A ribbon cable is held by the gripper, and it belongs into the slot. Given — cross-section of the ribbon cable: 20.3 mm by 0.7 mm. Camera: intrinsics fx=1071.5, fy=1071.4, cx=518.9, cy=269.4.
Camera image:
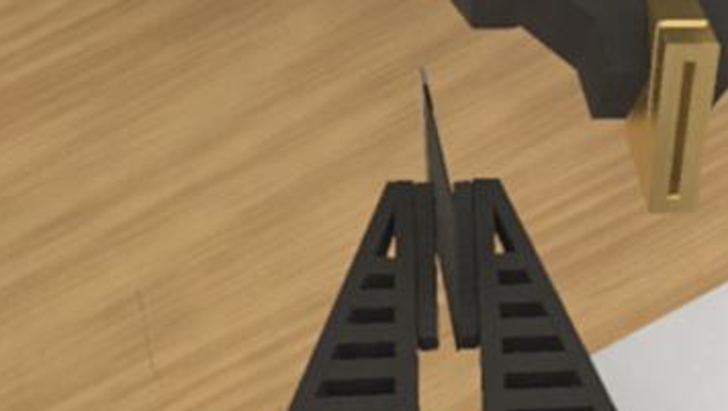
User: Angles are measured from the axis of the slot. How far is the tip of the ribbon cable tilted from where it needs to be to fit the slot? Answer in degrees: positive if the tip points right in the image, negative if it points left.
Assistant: -6°
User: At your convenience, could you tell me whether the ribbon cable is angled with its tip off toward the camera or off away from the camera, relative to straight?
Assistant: Toward
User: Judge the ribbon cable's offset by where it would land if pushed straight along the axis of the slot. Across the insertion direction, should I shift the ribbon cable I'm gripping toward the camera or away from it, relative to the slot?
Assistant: I should shift it away from the camera.
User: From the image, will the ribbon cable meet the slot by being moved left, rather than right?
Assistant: No
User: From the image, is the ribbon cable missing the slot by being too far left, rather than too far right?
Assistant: Yes
